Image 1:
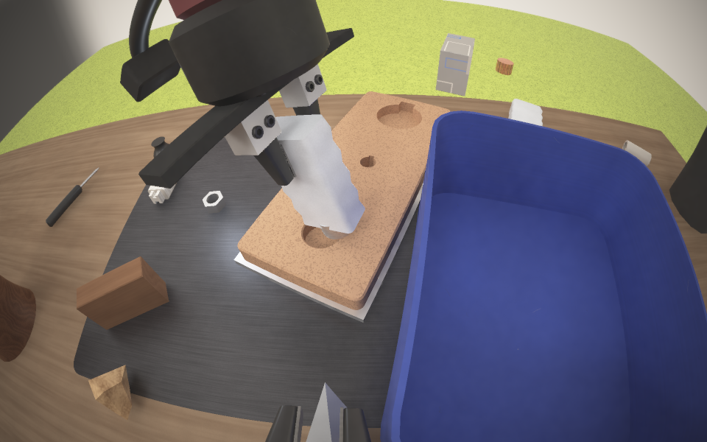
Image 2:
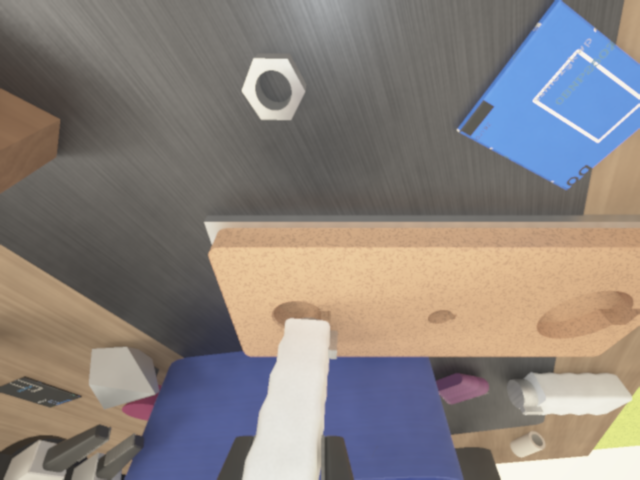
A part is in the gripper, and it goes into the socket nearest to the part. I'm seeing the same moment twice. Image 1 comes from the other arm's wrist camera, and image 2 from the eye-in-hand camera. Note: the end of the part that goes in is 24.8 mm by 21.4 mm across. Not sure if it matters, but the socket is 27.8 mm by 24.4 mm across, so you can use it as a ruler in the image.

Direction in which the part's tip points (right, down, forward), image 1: [0.30, 0.62, 0.73]
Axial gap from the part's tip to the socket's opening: 3.1 mm
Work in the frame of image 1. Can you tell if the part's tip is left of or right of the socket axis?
Right
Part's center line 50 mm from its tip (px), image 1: [307, 166]
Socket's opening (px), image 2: [297, 317]
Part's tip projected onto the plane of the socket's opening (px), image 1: [339, 229]
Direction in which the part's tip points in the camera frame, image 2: [0.09, -0.46, 0.88]
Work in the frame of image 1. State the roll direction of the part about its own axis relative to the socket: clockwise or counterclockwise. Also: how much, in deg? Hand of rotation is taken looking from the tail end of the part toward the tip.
0°
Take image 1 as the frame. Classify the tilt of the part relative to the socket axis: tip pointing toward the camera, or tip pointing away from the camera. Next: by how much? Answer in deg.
Toward, 4°
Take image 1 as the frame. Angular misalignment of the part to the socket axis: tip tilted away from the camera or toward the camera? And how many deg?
Toward, 4°
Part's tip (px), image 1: [339, 226]
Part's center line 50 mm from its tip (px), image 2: [293, 432]
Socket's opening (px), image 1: [321, 231]
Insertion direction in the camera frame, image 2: [0.00, -0.68, 0.74]
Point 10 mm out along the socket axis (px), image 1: [319, 221]
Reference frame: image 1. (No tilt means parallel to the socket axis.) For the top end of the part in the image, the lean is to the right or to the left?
left
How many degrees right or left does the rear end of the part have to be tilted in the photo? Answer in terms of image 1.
15° right.
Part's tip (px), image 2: [310, 332]
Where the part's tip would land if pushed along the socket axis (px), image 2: [310, 327]
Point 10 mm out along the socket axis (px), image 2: [296, 334]
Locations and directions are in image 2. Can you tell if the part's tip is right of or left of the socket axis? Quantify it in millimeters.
Right, 6.8 mm
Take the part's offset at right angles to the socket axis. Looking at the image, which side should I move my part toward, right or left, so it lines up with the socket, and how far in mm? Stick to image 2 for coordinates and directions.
Left, 6.8 mm
